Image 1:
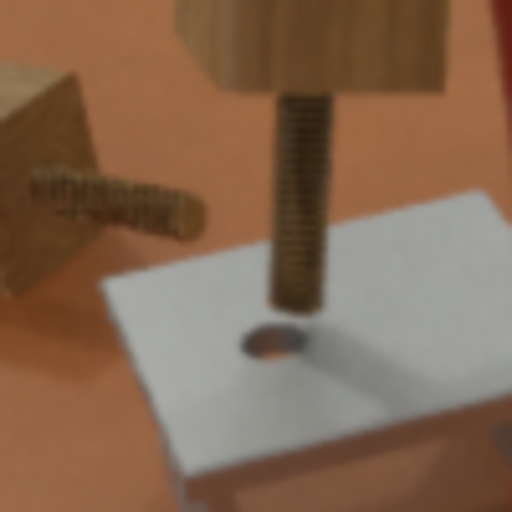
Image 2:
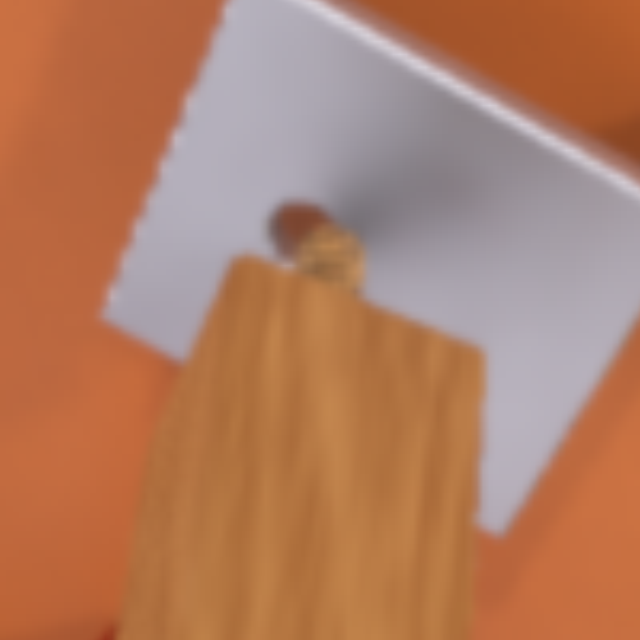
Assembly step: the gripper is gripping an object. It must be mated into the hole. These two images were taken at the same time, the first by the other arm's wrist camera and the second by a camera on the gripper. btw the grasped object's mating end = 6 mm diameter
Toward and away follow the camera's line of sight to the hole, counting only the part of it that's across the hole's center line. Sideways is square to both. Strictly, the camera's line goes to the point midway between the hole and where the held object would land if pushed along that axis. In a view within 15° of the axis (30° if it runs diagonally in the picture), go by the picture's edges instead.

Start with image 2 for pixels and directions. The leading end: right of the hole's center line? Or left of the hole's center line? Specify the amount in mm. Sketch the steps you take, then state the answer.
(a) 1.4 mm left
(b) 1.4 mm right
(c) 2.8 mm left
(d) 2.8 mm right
Leading end at (331, 255), hole at (303, 238)
Gap along the axis ≈ 2.3 mm
Pushed straight in, it lands at (339, 242)
Its miss has a component of 32.3 px right
Scale that way ≈ 11.72 px/mm
Offset = 32.3 / 11.72 = 2.8 mm
Answer: d

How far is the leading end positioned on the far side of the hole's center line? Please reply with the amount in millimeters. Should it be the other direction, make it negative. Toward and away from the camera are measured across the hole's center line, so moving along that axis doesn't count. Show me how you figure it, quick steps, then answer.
Image 2: leading end at (331, 255), hole at (303, 238)
Image 1: leading end at (295, 306), hole at (274, 340)
Let g be the gap along the axis, d the offset away from image 2's camera, and s the offset to the right in image 2
s ≈ 2.8 mm
In image 2 it looks -0.1 mm out along the axis: 0.57 g + 0.82 d - 0.01 s = -0.1
In image 1 it looks 2.9 mm out along the axis: 0.87 g - 0.49 d + 0.03 s = 2.9
Solving: g = 2.3 mm, d = -1.7 mm
Answer: -1.7

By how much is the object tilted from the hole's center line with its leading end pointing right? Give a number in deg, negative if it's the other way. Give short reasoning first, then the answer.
Leading end at (331, 255)
30 mm back along its center line: (308, 455)
If it were straight, that would be at (213, 447)
The difference has a component of 84.6 px right
At about 13.21 px/mm, that's 84.6 / 13.21 = 6.4 mm
Its rear end leans asin(6.4 / 30) = 12° that way, so its leading end points left
Answer: -12

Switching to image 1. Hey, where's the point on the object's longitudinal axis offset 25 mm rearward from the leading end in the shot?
(307, 44)

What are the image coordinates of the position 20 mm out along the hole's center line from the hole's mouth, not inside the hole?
(240, 149)

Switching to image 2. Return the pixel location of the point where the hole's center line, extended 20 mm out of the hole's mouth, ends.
(226, 358)

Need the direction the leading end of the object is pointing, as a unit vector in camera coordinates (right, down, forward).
[0.00, -0.67, 0.74]

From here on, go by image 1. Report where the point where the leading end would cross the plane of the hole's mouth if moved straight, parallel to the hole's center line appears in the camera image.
(298, 327)

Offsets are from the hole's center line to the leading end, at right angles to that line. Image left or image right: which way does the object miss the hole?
Image right

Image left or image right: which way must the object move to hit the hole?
Image left
